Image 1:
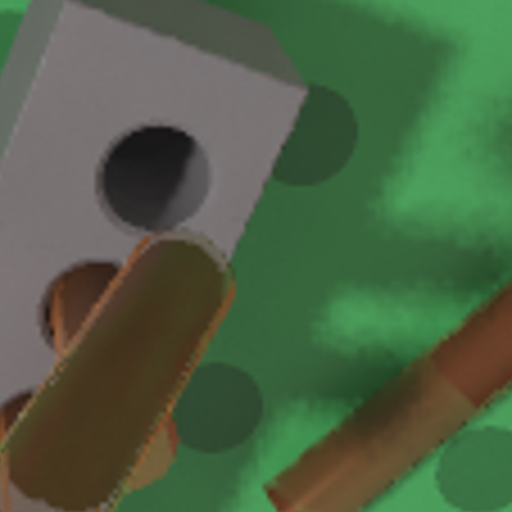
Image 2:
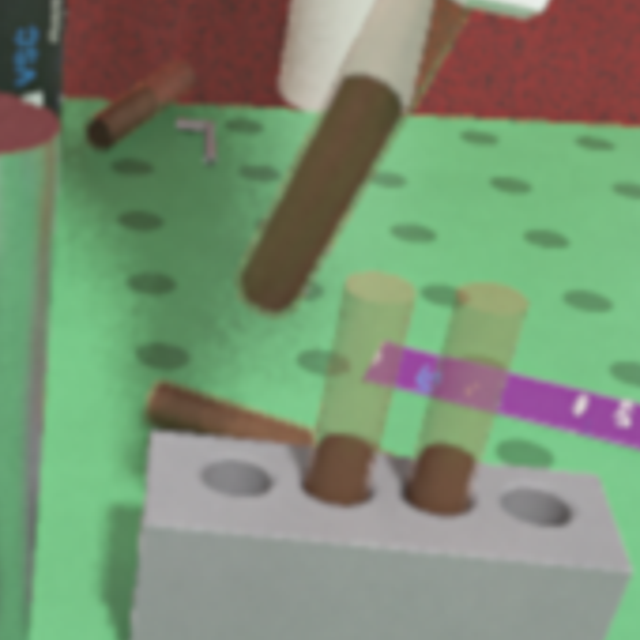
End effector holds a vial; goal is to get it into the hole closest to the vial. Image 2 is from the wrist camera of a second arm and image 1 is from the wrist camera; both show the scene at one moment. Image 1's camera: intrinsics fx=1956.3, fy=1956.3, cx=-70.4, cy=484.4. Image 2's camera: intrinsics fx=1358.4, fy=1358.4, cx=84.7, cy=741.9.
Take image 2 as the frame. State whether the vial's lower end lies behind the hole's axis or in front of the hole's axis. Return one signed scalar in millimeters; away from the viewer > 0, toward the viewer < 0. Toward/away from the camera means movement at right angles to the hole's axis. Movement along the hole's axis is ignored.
-1
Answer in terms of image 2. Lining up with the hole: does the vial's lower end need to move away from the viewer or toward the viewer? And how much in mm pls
Away, 1 mm
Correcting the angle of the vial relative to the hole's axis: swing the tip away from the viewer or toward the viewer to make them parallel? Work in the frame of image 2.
Toward
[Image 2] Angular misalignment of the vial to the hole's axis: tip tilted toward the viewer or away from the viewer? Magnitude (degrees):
Away, 17°
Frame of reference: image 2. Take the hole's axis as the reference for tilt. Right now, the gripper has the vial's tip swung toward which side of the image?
Left
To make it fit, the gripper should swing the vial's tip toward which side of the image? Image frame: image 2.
Right
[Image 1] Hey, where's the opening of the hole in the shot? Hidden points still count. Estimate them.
(157, 181)
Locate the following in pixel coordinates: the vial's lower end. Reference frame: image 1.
(183, 275)
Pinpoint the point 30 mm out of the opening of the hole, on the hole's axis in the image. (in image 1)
(183, 261)
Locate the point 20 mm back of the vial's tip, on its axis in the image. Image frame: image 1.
(128, 362)
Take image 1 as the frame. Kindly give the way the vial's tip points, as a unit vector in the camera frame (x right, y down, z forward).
[0.37, -0.52, 0.77]
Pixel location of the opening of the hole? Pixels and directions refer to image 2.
(237, 474)
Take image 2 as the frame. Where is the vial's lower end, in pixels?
(264, 294)
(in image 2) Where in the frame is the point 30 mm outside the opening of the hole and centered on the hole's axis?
(261, 328)
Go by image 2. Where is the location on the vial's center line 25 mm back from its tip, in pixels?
(327, 179)
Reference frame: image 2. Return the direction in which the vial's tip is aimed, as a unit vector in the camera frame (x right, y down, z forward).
[-0.28, 0.44, 0.86]
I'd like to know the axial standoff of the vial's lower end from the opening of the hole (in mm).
37 mm
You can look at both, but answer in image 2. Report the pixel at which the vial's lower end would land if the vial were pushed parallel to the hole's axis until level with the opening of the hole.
(235, 477)
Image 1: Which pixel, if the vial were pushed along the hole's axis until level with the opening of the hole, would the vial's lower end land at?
(151, 175)
